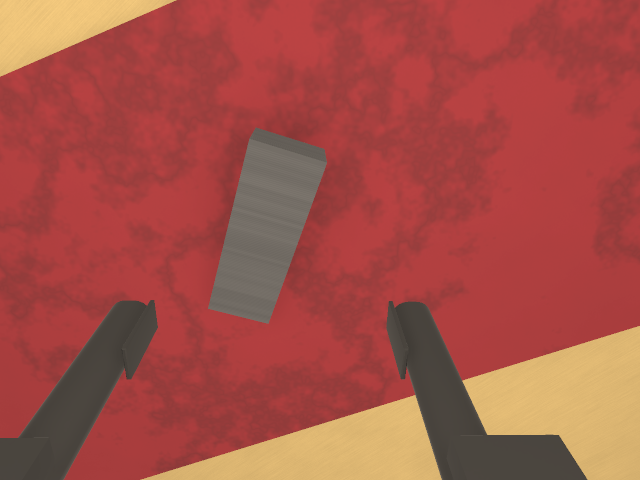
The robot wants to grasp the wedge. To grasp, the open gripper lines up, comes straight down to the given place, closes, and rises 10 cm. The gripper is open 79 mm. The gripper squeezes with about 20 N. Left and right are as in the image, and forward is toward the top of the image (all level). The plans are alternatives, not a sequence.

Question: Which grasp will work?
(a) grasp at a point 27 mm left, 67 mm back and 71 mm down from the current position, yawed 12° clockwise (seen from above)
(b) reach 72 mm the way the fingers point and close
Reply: (b)
